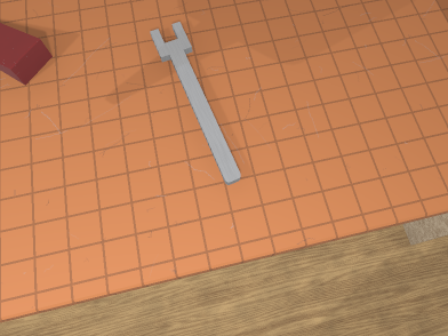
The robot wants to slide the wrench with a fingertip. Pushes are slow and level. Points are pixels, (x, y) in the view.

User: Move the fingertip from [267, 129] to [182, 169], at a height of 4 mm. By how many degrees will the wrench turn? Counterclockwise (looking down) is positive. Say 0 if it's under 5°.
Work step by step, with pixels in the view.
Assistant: In the view, it goes mostly left.
The center of mass is at [193, 92].
The push's line passes below the center of mass.
Pushing left, below the center of mass, turns it clockwise.
Answer: -25
